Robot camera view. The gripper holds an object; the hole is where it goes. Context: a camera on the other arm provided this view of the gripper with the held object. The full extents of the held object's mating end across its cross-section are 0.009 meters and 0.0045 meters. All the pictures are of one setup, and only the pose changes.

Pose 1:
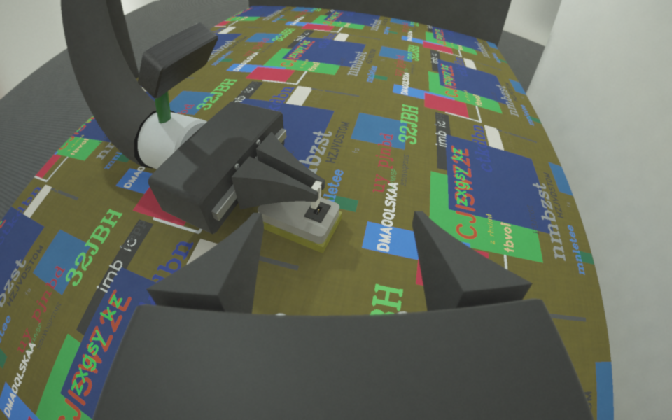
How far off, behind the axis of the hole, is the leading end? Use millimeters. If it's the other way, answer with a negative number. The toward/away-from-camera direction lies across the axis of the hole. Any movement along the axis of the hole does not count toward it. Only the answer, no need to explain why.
-1.6
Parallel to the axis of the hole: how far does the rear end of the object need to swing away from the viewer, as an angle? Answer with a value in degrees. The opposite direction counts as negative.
-3
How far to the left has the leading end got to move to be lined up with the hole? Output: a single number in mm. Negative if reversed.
-2.0
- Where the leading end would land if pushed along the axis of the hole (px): (315, 211)
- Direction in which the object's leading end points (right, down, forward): [-0.09, 0.67, 0.74]
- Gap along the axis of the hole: 8.7 mm

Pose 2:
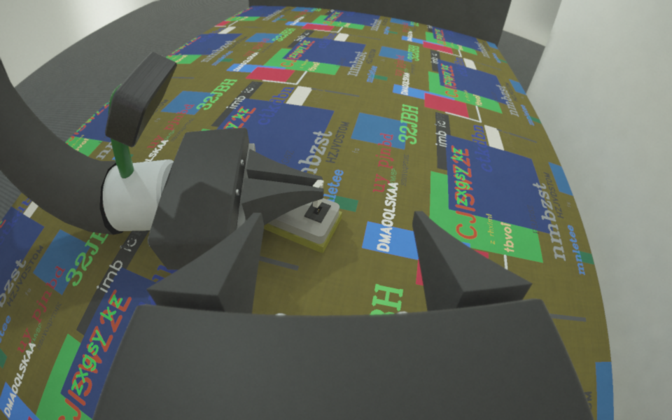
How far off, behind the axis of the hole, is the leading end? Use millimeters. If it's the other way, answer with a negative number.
2.9
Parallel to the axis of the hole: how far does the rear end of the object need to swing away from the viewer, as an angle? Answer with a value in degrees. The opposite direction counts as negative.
-7
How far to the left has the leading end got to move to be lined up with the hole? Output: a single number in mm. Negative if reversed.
-0.4
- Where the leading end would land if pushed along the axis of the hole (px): (317, 207)
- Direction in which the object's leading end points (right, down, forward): [-0.08, 0.73, 0.68]
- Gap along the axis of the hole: 4.6 mm

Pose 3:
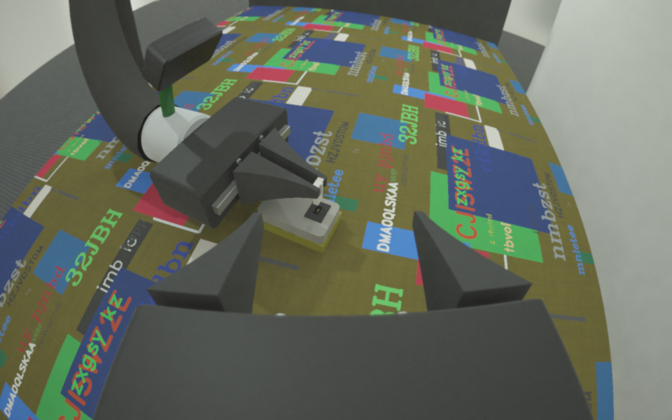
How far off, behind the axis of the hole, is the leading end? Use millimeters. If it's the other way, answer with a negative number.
0.0
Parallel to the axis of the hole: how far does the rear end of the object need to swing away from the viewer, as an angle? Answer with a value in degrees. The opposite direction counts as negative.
0
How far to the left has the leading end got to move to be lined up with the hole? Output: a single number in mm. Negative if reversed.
0.0
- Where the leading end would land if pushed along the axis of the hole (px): (317, 210)
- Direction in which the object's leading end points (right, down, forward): [-0.06, 0.63, 0.77]
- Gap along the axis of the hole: 12.0 mm

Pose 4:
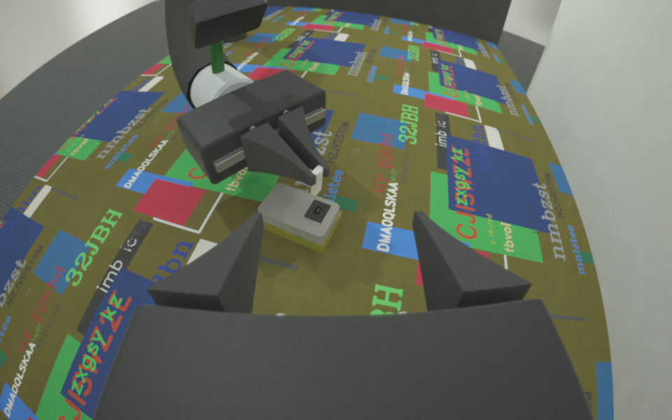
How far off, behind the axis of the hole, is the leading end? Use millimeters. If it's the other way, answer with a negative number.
-3.9
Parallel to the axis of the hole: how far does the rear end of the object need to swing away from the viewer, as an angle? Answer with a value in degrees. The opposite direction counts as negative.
-3
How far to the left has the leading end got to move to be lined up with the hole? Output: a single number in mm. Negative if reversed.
-1.7
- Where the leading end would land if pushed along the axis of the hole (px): (315, 213)
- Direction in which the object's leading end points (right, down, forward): [-0.10, 0.67, 0.74]
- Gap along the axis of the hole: 28.0 mm
